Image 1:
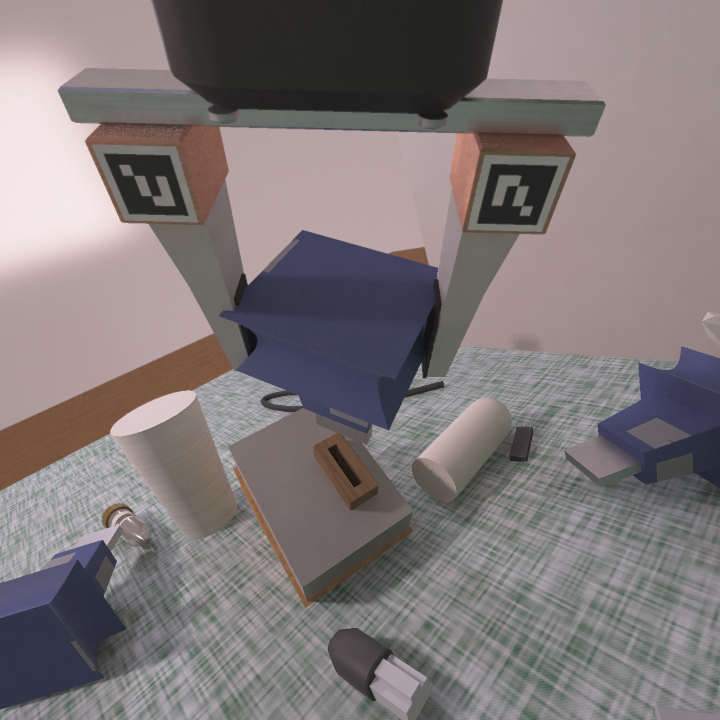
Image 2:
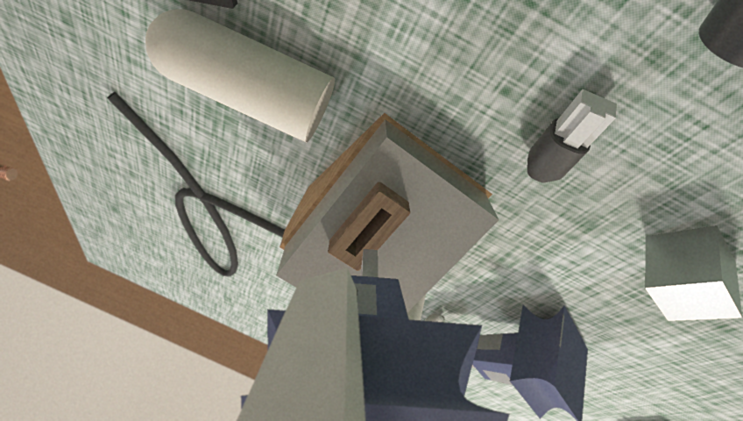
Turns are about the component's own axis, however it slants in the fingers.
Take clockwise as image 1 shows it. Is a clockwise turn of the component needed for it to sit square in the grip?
No
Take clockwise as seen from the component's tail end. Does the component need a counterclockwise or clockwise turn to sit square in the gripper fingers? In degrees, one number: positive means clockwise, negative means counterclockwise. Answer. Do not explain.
-23.1
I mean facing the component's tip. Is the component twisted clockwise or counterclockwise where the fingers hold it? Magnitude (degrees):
23.1° counterclockwise
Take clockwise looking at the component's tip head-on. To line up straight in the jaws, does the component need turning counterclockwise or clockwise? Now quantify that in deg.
23.1° clockwise
